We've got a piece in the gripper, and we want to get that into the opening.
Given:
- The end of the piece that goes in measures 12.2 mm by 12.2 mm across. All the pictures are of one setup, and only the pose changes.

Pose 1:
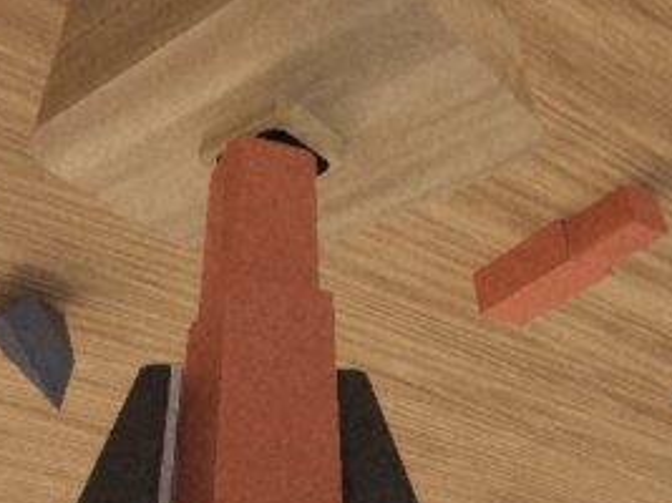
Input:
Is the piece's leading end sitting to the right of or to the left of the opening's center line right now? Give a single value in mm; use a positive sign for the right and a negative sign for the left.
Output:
-1.4
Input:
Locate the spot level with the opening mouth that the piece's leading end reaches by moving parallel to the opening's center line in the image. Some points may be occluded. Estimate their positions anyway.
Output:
(262, 163)

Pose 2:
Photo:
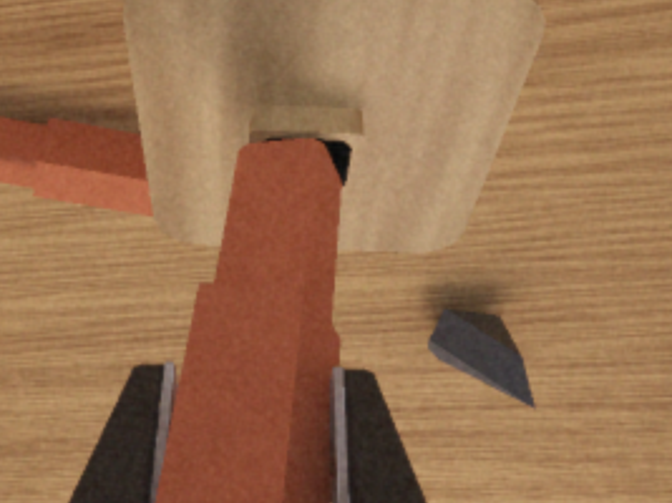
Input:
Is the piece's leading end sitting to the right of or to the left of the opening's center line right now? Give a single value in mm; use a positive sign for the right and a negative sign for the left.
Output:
-1.7
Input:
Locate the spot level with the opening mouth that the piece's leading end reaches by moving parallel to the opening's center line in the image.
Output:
(290, 161)

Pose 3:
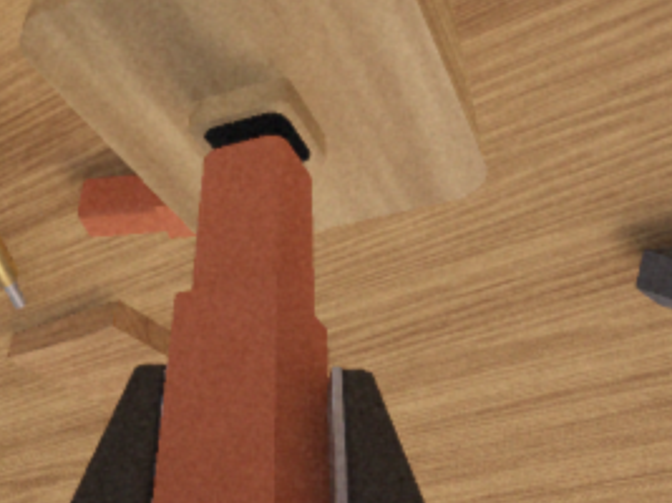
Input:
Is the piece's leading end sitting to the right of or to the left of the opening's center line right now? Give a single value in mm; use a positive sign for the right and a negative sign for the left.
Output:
0.1
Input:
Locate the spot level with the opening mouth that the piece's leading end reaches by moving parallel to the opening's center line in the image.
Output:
(259, 145)

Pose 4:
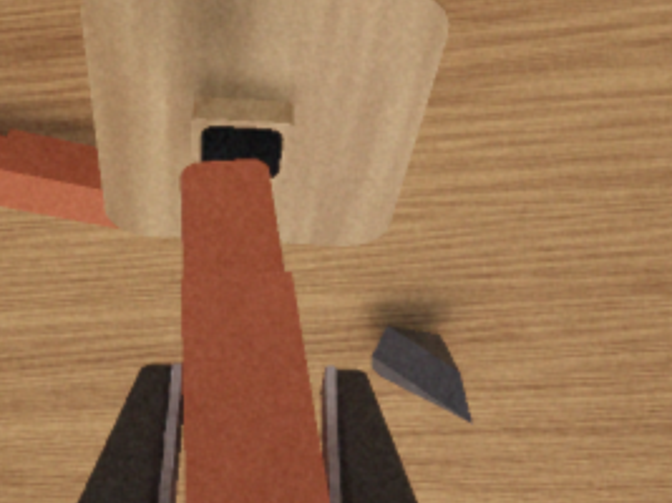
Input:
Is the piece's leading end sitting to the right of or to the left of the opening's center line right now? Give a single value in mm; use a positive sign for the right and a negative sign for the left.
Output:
-2.0
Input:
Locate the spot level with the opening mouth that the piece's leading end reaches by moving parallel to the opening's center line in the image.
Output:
(228, 138)

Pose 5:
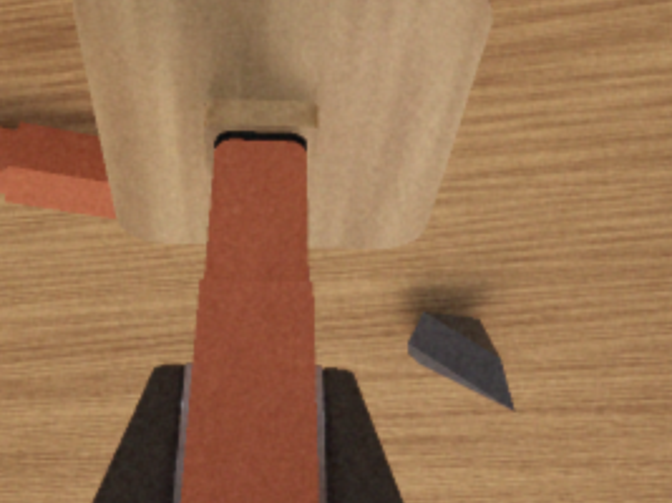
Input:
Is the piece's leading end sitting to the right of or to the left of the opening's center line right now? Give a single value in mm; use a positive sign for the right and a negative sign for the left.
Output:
0.0
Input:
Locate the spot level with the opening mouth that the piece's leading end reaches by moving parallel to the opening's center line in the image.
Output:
(260, 159)

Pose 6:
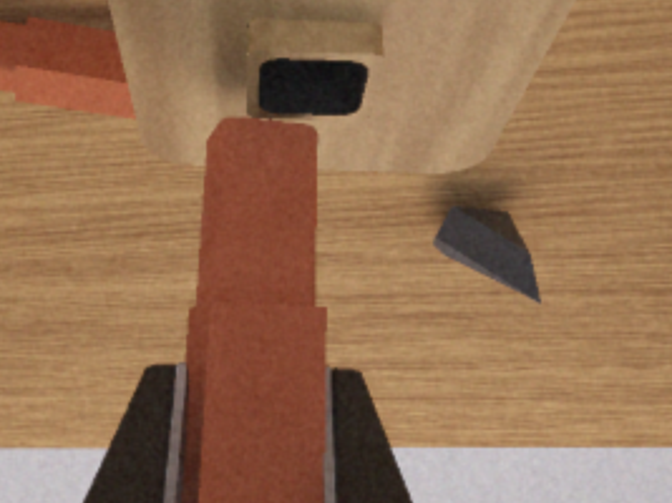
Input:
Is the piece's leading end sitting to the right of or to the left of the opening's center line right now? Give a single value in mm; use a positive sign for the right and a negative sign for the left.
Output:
-6.0
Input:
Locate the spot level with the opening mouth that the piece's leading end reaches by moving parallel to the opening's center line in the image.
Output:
(261, 121)

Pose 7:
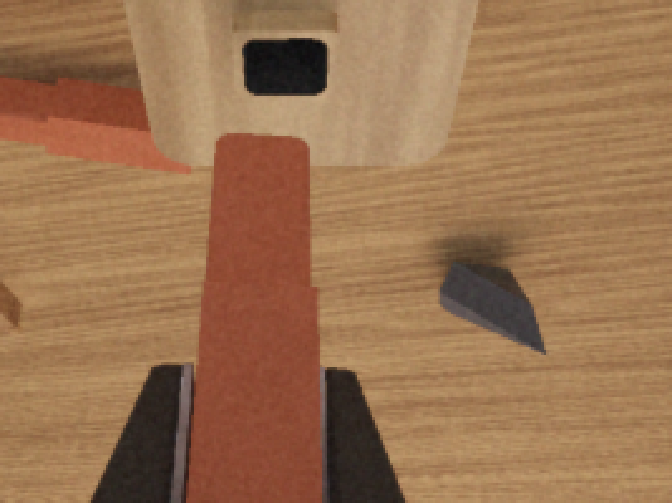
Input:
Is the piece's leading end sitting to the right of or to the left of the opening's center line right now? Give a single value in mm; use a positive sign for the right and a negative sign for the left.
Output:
-3.3
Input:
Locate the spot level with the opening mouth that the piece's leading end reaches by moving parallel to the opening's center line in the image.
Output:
(262, 73)

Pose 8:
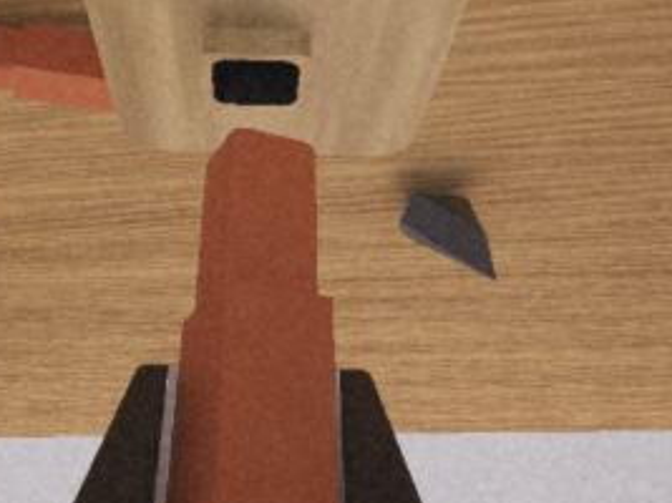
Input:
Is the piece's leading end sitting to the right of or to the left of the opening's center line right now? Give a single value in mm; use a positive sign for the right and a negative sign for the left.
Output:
1.0
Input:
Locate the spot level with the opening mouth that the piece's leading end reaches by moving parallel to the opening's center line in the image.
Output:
(262, 79)
